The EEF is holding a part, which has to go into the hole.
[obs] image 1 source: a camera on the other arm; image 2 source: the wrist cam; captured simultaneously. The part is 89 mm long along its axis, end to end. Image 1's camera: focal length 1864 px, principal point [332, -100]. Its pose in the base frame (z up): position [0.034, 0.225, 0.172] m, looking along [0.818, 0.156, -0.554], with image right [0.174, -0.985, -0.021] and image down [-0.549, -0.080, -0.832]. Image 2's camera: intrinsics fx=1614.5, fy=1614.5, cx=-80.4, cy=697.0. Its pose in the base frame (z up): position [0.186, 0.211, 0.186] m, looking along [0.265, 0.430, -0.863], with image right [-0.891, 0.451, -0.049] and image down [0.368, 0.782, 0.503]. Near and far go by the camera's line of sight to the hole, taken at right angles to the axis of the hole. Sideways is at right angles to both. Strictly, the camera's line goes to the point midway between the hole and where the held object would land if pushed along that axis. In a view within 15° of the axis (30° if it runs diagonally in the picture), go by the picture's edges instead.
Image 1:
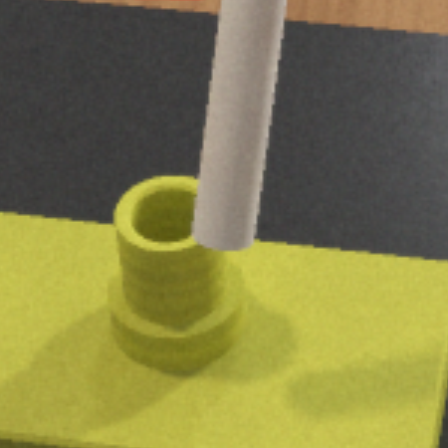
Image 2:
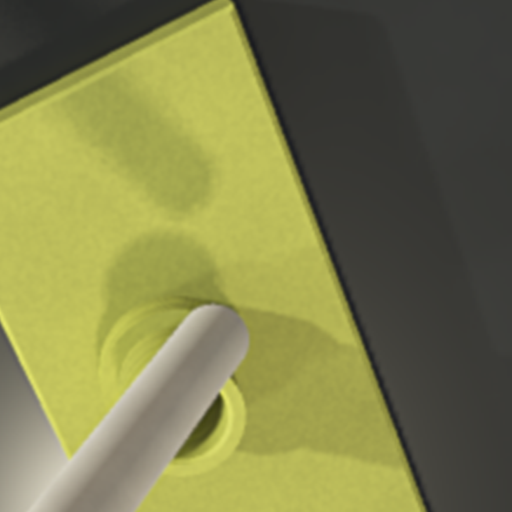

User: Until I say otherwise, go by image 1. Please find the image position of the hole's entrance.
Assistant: [169, 212]
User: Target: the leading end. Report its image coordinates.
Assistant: [222, 237]
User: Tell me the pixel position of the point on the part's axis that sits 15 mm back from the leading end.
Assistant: [238, 118]
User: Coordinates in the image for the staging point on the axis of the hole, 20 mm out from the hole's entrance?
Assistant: [157, 85]
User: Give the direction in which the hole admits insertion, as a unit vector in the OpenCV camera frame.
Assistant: [0.02, 0.83, 0.55]
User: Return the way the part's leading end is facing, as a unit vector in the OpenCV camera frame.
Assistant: [-0.14, 0.96, 0.23]
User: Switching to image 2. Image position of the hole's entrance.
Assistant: [185, 420]
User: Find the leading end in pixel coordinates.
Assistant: [214, 338]
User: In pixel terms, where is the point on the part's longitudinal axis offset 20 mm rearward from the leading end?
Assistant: [157, 413]
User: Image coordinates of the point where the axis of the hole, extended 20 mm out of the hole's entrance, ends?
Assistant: [203, 491]
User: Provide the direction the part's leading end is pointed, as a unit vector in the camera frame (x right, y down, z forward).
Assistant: [0.41, -0.53, 0.74]
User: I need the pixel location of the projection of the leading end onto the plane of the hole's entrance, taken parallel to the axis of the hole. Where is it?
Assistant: [211, 329]
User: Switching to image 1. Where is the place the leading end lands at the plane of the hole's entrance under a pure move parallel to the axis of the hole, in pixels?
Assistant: [224, 257]
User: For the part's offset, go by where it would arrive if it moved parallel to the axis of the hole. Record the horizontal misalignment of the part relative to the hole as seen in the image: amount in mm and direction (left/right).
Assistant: 6 mm right
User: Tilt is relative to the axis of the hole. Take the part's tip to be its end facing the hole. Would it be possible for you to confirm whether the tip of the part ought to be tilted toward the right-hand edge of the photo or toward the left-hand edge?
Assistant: It ought to be tilted toward the right-hand edge.
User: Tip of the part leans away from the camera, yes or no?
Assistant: No
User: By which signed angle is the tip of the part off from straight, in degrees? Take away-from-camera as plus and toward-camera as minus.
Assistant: -19.1°
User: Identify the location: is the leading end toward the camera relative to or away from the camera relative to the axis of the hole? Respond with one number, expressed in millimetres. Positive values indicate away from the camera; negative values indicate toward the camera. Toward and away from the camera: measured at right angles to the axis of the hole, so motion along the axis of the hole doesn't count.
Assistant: -9
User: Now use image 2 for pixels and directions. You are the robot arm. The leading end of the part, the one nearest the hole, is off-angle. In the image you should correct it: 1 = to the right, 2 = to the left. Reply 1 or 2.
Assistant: 2
